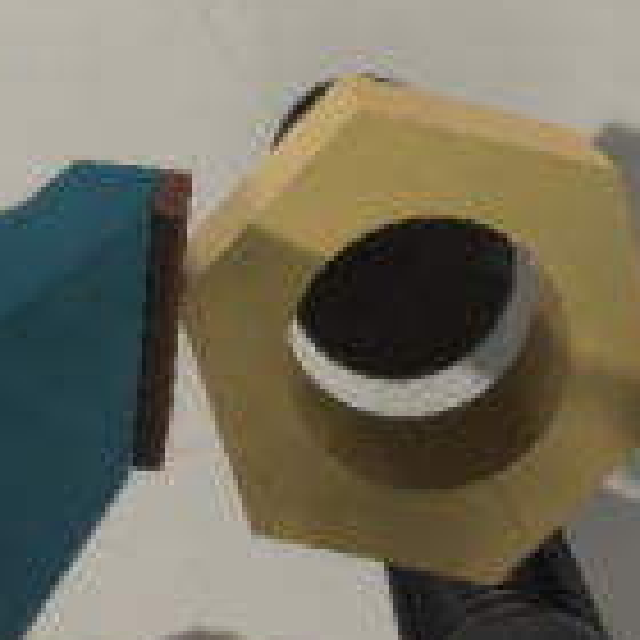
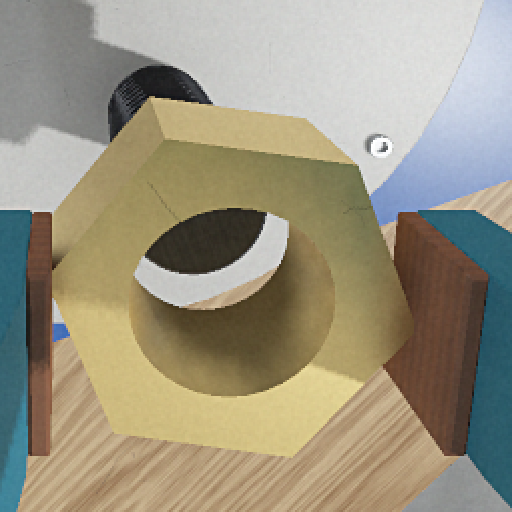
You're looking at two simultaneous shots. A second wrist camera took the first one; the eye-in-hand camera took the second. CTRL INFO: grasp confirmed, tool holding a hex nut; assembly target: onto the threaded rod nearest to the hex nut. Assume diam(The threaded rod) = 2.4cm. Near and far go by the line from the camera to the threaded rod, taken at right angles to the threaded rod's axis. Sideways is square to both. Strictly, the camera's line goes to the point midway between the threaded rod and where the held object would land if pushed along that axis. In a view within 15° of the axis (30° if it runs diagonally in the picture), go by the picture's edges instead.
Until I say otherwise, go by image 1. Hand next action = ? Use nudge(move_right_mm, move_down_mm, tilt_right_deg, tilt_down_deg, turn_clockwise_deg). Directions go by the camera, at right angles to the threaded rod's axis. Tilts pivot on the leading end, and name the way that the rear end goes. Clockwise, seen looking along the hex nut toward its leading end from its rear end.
nudge(0.0, 0.0, 0, 0, 0)
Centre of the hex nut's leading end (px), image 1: [408, 295]
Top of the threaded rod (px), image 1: [399, 273]
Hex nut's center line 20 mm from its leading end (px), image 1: [430, 355]
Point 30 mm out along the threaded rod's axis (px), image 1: [432, 359]
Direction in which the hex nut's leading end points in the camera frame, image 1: [-0.05, -0.30, 0.95]
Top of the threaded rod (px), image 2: [194, 209]
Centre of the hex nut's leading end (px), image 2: [203, 233]
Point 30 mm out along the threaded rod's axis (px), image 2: [232, 309]
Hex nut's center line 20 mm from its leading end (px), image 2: [230, 303]
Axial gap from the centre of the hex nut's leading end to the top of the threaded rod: 8.7 mm
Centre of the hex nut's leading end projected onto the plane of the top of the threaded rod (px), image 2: [194, 209]
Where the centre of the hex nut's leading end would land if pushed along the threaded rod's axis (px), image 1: [400, 273]
